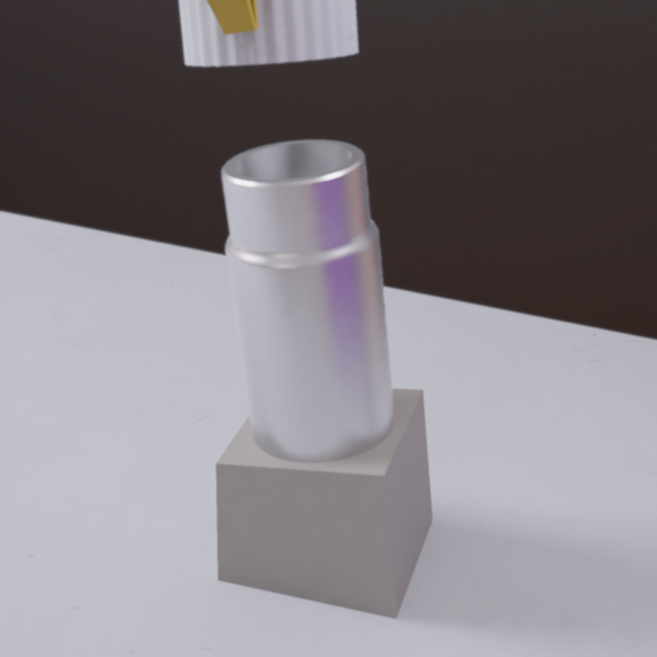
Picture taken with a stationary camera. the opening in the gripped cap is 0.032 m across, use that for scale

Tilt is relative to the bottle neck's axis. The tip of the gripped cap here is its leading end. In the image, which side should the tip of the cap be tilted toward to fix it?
Right

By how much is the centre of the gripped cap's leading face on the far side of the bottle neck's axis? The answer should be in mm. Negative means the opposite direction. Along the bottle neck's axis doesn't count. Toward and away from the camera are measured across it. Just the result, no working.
1

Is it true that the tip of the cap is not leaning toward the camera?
No
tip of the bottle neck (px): (292, 160)
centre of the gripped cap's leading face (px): (272, 57)
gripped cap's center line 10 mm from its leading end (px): (268, 8)
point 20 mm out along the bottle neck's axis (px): (282, 68)
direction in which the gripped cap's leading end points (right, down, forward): [0.07, 0.96, 0.28]
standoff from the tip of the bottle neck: 22 mm
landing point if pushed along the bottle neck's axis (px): (284, 160)
